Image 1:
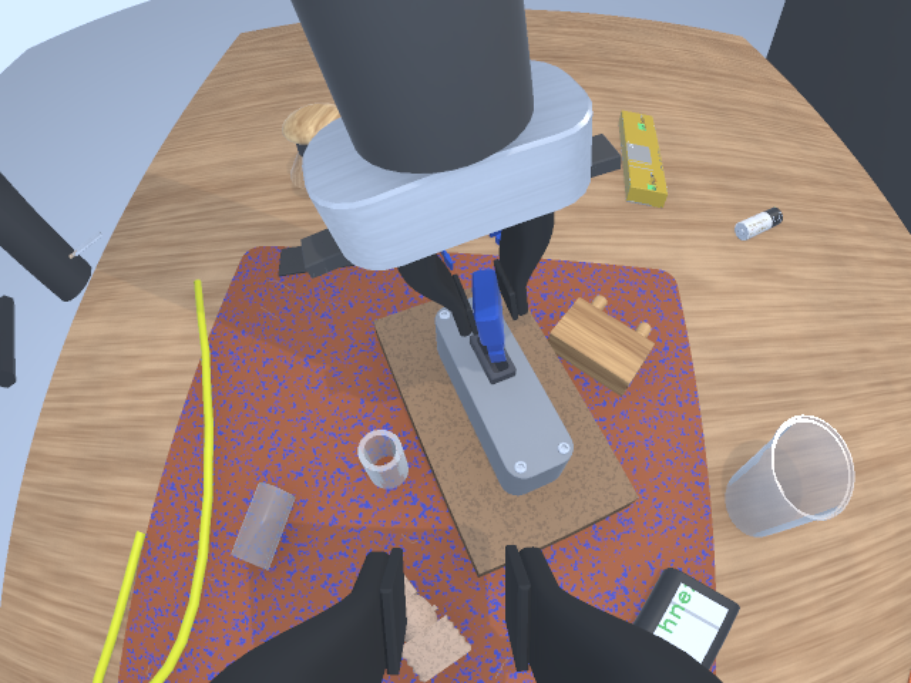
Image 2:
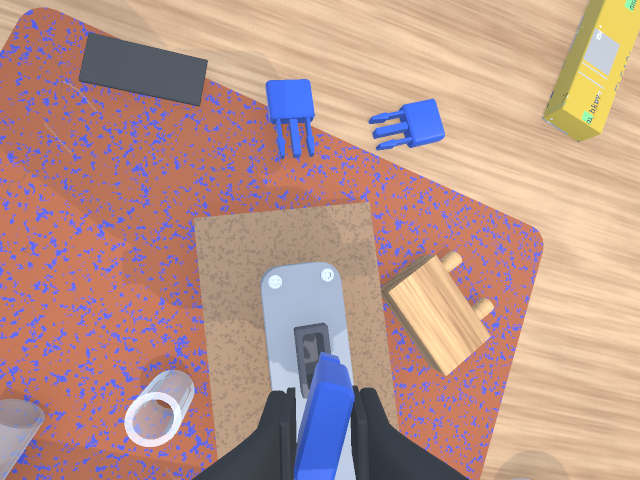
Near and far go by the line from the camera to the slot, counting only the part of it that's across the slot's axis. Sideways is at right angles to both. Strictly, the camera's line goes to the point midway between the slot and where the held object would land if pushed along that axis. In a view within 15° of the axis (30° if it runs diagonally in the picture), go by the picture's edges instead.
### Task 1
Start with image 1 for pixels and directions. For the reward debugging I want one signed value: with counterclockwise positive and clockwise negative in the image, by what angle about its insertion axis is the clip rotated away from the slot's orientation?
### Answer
-22°

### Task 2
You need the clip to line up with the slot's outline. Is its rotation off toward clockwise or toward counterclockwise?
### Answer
It's off toward clockwise.

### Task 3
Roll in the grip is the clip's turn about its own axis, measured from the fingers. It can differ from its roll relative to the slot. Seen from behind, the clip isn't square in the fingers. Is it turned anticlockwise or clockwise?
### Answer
clockwise

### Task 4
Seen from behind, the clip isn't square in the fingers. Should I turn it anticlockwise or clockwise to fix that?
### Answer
anticlockwise

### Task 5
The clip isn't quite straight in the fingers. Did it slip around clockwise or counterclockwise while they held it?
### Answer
It slipped around clockwise, 17 degrees.

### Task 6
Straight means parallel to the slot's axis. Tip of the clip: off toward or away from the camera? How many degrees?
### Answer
Away, 4°

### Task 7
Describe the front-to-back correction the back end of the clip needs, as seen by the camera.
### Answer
Leaning away from the camera

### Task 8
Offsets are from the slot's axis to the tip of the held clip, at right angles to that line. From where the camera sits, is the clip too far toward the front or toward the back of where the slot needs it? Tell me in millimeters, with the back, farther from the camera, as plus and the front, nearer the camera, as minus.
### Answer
-2.3 mm

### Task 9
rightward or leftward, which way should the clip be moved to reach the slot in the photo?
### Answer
leftward

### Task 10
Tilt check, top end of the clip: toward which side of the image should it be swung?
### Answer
Right
